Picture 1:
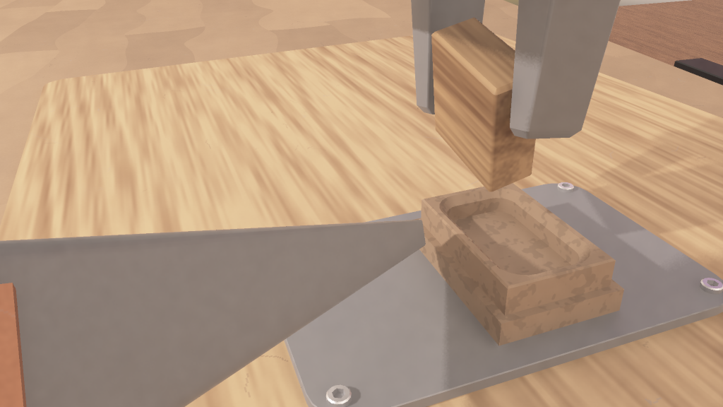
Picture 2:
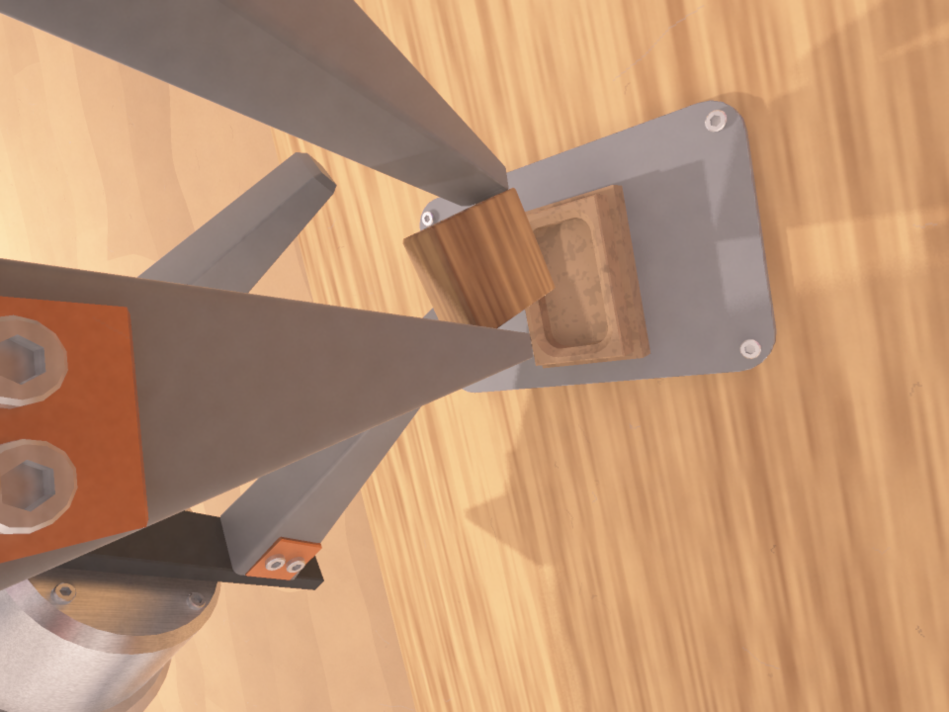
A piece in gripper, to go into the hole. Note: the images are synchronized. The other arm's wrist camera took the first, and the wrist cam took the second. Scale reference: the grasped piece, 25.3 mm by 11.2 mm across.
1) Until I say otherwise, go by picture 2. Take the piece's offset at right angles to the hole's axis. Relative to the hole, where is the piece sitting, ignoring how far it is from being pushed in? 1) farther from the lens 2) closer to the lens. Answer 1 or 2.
1
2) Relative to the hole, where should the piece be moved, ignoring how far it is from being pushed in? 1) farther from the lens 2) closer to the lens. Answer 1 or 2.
2
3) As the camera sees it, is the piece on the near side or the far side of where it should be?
the far side
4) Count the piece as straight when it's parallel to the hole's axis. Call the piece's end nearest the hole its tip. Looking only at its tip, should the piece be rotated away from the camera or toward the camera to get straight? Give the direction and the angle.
Away from the camera, 11°
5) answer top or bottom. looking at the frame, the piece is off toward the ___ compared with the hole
top
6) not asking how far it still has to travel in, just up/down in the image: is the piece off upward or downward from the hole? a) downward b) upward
b
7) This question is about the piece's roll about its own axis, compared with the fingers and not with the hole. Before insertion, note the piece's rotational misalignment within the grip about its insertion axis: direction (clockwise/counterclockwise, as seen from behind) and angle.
Clockwise, 5°
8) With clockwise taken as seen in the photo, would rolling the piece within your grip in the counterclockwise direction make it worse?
No
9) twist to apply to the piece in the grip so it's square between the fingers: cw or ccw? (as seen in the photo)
ccw
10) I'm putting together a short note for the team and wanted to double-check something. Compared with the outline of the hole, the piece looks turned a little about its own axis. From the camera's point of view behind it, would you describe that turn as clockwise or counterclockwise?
Counterclockwise
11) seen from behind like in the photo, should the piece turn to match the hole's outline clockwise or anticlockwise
clockwise
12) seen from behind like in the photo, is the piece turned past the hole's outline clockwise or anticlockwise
anticlockwise
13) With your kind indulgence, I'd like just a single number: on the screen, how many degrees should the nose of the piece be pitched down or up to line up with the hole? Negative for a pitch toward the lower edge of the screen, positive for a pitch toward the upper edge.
-17°
